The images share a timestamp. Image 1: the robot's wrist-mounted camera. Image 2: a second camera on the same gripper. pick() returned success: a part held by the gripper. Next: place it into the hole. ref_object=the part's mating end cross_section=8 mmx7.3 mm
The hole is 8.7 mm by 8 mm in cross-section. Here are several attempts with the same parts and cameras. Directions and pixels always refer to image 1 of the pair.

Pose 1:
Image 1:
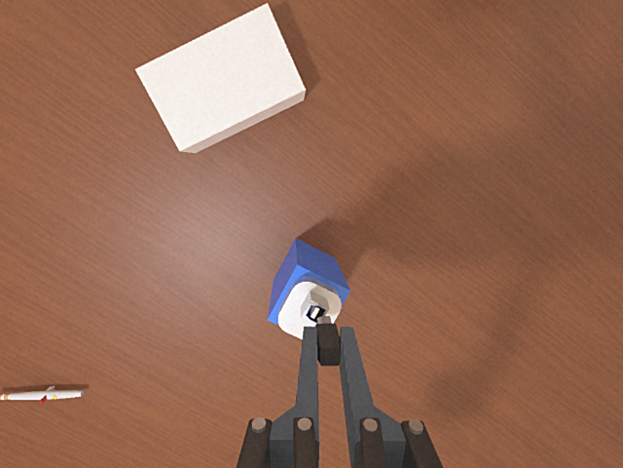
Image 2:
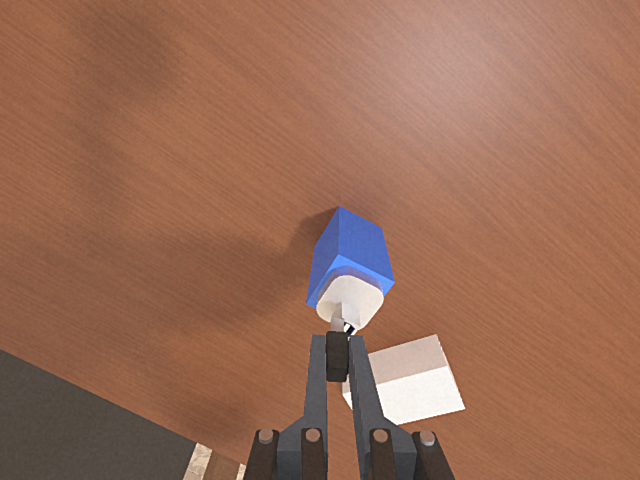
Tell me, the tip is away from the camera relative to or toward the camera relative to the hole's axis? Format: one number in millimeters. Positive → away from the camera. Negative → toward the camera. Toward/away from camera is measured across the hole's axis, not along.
5.8
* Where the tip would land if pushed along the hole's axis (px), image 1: (323,321)

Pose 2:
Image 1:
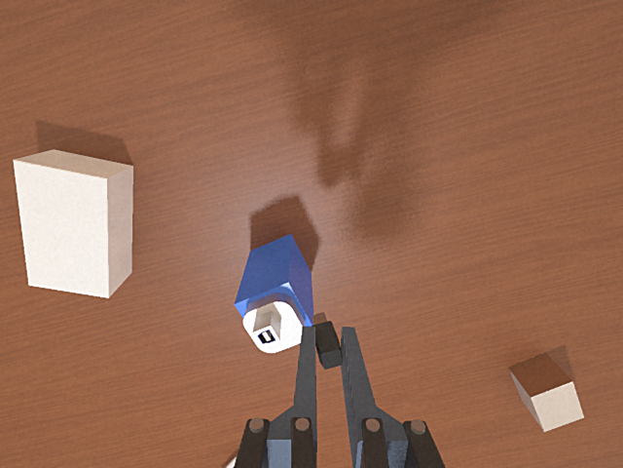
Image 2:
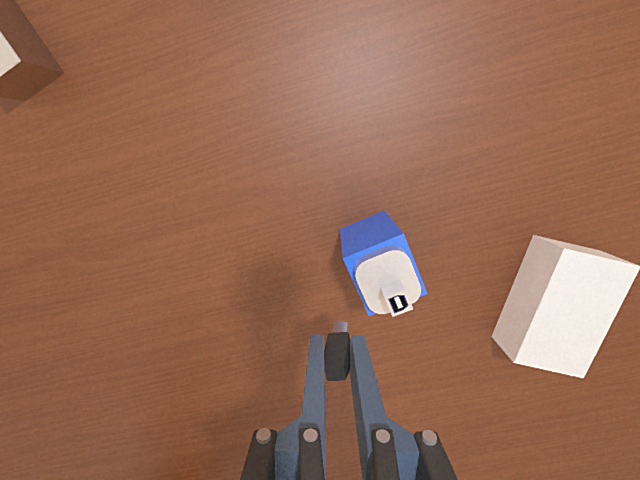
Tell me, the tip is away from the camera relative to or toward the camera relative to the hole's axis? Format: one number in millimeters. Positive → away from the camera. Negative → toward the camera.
-15.4
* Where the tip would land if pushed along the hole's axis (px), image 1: (318,316)

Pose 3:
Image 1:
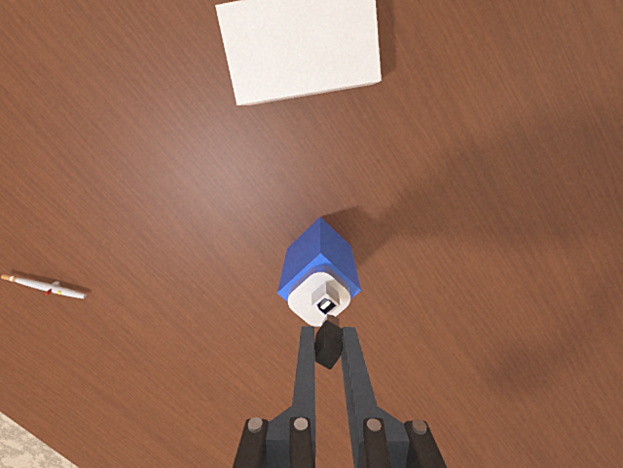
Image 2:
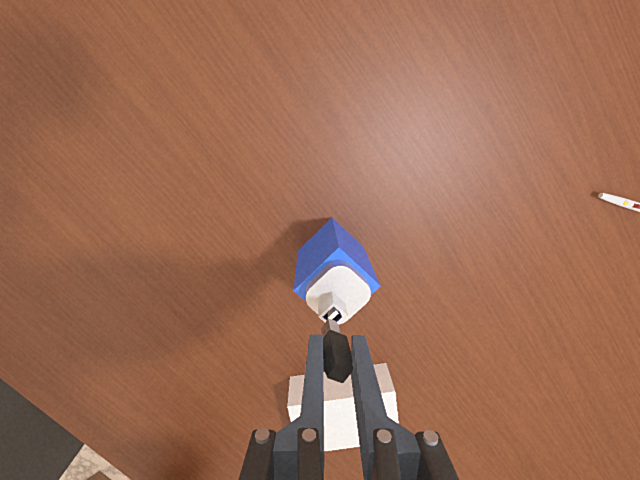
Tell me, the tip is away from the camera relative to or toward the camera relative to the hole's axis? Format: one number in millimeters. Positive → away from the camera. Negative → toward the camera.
1.8
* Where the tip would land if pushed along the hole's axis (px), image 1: (329,308)

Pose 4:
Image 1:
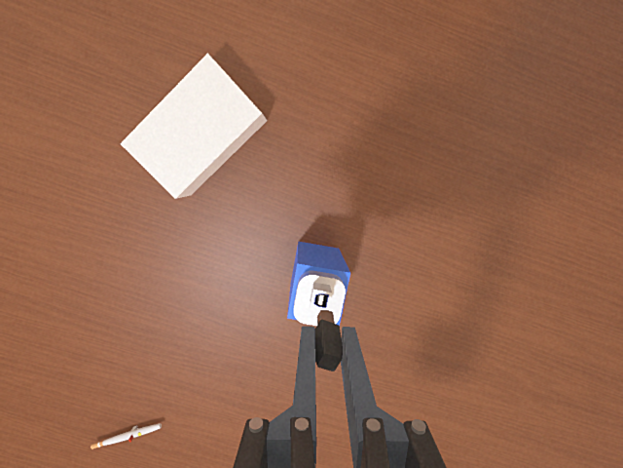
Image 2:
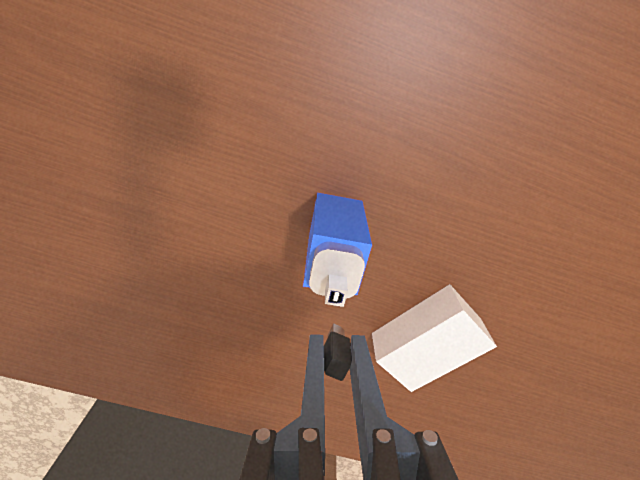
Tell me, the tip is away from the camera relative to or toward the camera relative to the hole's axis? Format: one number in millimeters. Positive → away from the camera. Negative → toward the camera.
-2.4
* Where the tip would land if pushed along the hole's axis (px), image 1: (321,296)
